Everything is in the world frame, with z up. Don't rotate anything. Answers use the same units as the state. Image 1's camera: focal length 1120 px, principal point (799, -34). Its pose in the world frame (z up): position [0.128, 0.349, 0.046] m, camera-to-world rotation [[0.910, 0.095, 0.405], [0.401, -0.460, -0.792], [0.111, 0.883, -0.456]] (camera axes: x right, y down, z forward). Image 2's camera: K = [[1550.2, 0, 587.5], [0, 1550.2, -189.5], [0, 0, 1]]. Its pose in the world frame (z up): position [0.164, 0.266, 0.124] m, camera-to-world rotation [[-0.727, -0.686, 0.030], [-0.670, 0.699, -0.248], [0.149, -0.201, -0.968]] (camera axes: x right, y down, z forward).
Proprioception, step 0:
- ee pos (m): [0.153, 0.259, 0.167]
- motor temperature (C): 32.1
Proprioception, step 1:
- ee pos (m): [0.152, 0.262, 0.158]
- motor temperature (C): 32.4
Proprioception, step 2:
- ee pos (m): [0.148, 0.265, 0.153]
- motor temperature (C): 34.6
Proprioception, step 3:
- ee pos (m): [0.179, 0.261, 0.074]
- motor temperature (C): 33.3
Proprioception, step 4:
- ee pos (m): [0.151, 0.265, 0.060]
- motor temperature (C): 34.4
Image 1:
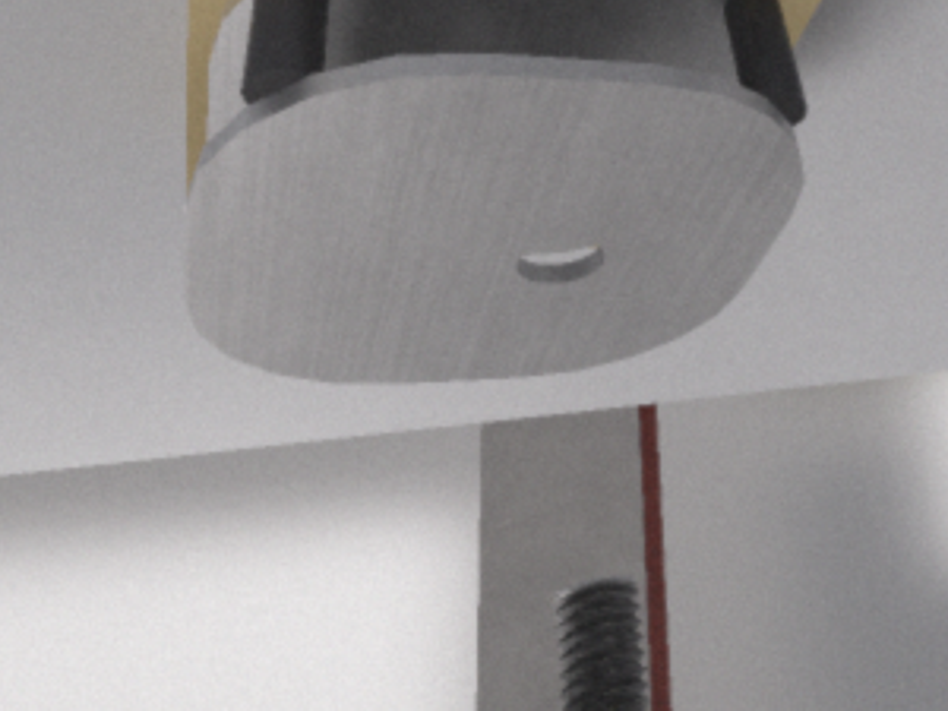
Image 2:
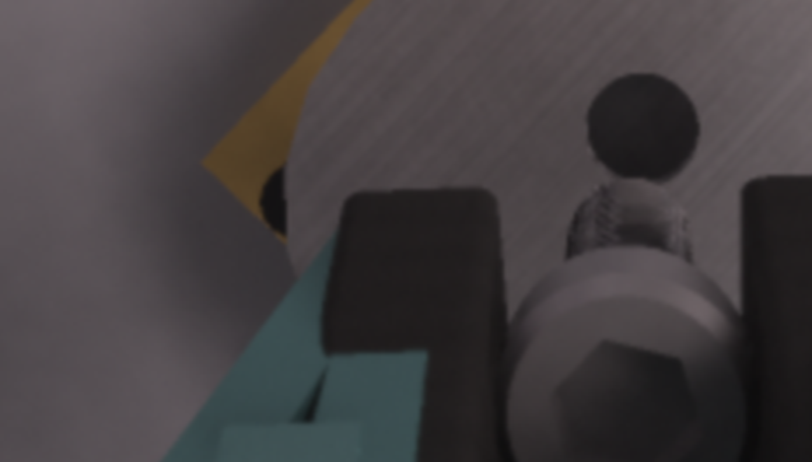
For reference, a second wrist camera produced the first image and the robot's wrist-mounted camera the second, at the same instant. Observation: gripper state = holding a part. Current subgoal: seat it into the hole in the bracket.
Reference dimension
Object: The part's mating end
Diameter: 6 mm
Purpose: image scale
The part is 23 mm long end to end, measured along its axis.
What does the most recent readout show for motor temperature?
34.4 C

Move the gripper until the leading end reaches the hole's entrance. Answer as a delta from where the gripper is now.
[0.000, -0.007, -0.025]
